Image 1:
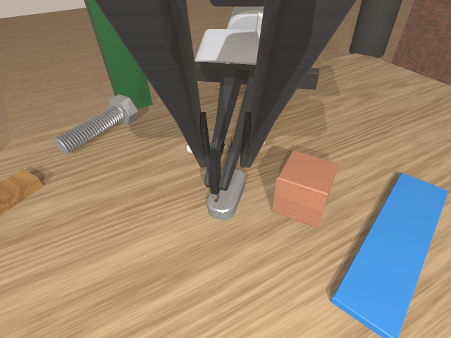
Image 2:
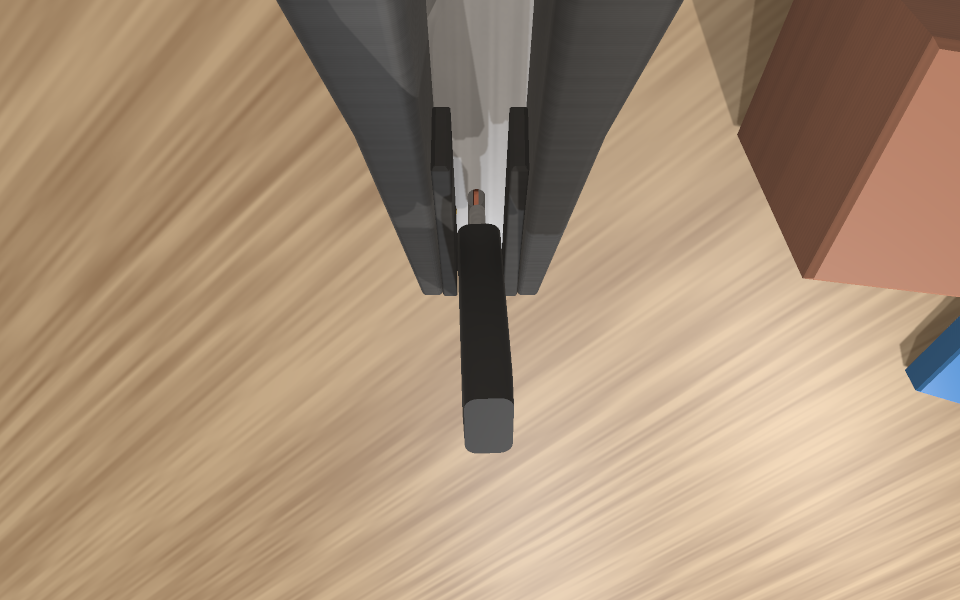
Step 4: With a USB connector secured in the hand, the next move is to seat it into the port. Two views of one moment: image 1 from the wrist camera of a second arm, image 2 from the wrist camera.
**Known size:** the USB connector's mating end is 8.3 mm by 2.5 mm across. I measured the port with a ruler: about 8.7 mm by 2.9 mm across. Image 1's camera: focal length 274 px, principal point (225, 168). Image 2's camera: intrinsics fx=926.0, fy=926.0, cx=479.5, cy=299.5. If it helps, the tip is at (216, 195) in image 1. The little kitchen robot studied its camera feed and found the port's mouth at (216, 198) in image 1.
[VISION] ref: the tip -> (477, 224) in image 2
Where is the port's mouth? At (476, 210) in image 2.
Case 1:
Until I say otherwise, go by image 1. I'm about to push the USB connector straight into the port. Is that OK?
Yes. It's lined up and straight, so push it straight in.
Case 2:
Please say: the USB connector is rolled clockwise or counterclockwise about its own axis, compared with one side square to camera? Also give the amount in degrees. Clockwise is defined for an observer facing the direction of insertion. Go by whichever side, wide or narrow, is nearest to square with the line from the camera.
Can't tell exactly from this view: probably between 30° clockwise and 2° counterclockwise. A closer look or another angle would help.
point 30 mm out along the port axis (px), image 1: (215, 171)
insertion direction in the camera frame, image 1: [0.03, 0.74, 0.67]
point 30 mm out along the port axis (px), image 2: (483, 333)
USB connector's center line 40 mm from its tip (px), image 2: (487, 404)
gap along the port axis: 3.6 mm
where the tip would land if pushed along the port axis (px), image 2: (476, 211)
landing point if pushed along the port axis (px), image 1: (216, 198)
